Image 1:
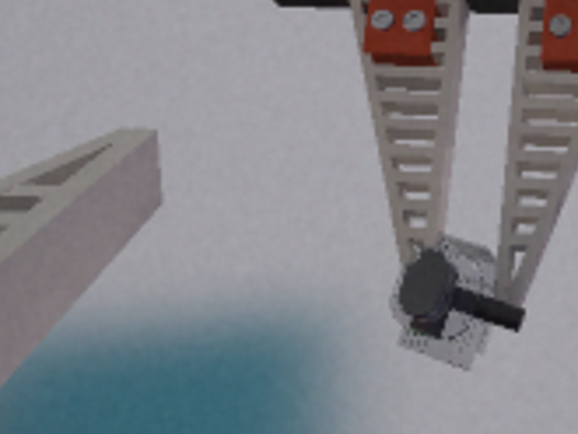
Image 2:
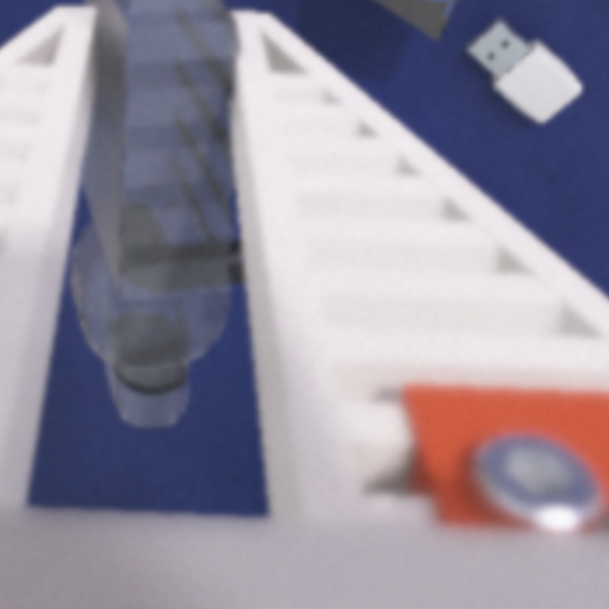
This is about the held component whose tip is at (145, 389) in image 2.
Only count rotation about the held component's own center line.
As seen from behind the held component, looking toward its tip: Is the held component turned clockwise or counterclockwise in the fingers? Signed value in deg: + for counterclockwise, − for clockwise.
14
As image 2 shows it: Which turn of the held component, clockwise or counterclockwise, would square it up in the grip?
clockwise
